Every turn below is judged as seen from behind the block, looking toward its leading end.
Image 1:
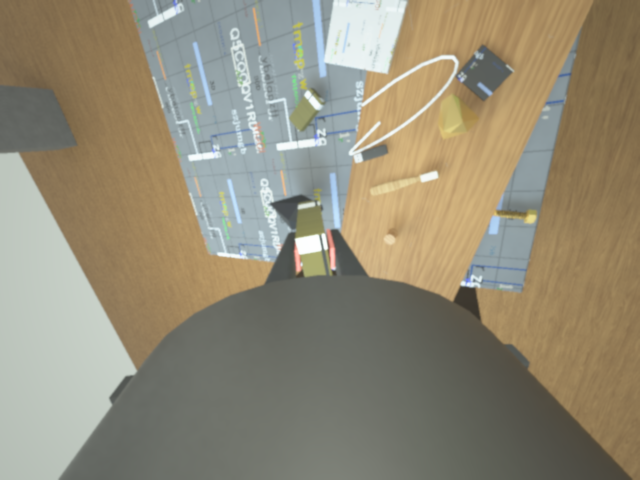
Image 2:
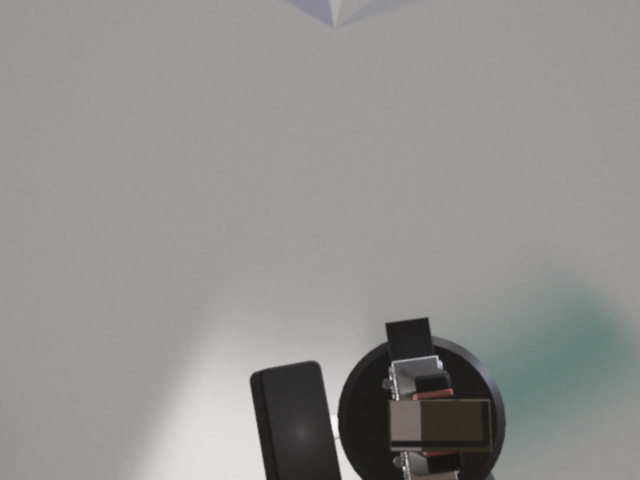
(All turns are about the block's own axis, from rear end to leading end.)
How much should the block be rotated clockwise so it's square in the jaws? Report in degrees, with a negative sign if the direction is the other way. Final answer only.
+7

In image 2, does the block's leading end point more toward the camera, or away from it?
Toward

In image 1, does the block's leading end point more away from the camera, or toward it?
Away
